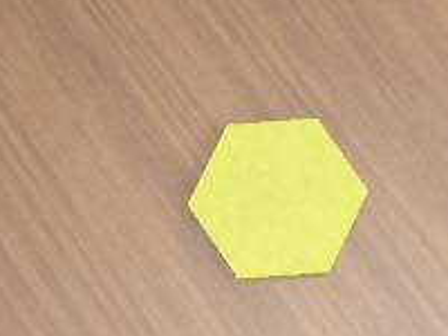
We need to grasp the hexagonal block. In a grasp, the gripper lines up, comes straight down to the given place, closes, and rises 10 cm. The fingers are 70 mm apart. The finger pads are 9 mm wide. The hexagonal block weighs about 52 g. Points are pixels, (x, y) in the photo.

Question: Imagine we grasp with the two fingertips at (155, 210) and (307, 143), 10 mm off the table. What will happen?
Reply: A finger hits the hexagonal block on the way in.
